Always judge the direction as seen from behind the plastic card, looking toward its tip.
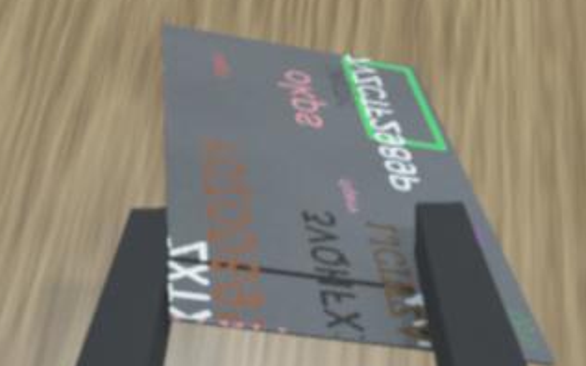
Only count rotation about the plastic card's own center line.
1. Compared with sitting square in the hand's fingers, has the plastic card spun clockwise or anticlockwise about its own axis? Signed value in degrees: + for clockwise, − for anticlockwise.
+15
